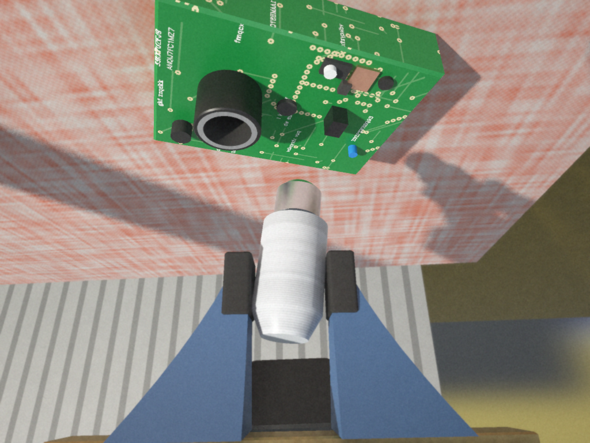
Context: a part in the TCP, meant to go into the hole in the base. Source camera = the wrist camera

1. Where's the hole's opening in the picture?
[227, 131]
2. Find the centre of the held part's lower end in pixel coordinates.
[299, 187]
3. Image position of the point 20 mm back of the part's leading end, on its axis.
[293, 243]
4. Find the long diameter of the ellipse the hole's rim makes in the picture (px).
49
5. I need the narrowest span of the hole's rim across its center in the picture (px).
30
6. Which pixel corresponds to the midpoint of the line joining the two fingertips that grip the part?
[289, 258]
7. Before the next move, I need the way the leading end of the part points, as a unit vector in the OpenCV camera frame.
[0.09, -0.88, 0.46]
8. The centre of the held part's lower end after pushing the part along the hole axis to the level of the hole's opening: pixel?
[298, 156]
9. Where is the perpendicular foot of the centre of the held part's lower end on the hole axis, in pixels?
[225, 165]
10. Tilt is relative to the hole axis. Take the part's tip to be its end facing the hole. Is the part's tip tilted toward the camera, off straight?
No.
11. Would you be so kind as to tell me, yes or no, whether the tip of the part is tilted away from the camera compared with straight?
Yes
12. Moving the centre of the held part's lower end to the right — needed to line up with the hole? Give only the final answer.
No
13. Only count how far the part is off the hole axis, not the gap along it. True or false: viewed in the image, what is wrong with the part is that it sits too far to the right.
True
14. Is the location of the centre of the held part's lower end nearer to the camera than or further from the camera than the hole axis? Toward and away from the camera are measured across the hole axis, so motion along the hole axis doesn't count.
Further
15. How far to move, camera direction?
12 mm toward the camera.
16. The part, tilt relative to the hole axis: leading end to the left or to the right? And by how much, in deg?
6 degrees right
